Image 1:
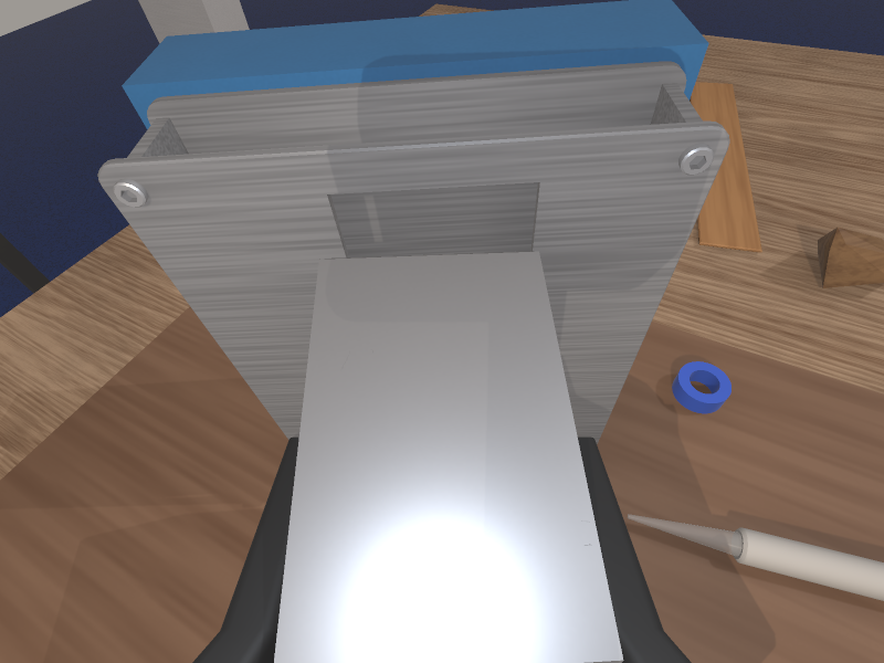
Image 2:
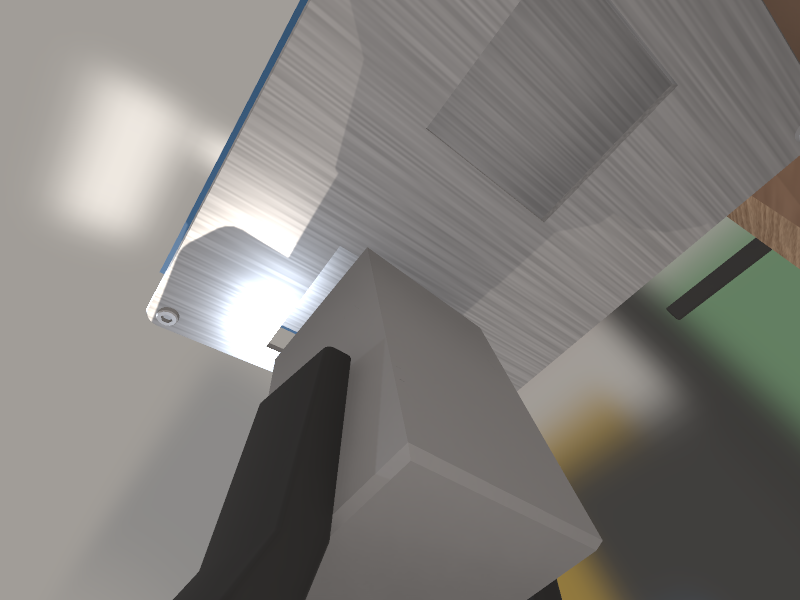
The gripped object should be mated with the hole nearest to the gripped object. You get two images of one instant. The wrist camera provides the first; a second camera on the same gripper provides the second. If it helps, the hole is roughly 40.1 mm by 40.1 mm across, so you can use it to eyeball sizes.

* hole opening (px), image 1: (439, 266)
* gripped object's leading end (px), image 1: (431, 311)
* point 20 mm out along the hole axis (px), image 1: (439, 338)
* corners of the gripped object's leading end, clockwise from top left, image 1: (327, 258), (530, 251), (506, 349), (358, 356)
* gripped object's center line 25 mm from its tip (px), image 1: (436, 420)
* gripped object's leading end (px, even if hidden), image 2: (379, 340)
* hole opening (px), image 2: (361, 329)
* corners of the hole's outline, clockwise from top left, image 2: (339, 245), (455, 313), (377, 394), (265, 346)
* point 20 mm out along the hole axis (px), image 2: (363, 379)
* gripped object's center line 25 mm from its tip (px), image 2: (390, 402)
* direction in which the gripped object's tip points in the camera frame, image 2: [-0.14, -0.48, 0.87]
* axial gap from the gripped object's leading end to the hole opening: 8.6 mm
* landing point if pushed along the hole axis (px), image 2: (377, 321)
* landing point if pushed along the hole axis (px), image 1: (431, 283)
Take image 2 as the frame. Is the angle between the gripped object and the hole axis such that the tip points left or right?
left
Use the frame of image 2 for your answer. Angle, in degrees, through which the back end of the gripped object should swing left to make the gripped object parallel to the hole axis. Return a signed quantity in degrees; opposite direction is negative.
2
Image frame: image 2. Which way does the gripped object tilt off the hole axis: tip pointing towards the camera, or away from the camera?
away
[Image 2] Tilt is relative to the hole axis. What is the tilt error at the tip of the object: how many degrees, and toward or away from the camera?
7° away from the camera
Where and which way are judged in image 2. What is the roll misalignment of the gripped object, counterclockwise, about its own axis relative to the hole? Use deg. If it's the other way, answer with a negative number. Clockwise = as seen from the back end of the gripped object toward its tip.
-4
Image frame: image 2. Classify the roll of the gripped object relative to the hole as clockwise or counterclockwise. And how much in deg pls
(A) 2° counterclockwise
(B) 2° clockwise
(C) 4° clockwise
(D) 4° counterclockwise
C
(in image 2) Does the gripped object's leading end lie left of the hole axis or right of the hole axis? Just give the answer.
right
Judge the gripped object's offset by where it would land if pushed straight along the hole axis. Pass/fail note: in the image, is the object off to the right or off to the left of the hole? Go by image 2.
Off to the right
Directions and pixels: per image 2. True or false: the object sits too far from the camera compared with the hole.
False
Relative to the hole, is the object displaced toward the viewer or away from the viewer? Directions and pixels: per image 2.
Toward the viewer
